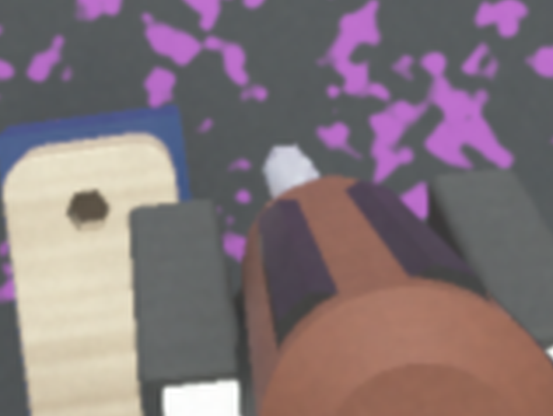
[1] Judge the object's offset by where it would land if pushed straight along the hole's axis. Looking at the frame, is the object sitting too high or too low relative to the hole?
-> Too high
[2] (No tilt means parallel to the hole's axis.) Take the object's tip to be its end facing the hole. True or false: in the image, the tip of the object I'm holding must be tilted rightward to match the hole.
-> False
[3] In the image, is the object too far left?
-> No
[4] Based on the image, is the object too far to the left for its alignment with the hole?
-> No
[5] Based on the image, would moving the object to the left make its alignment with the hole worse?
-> No
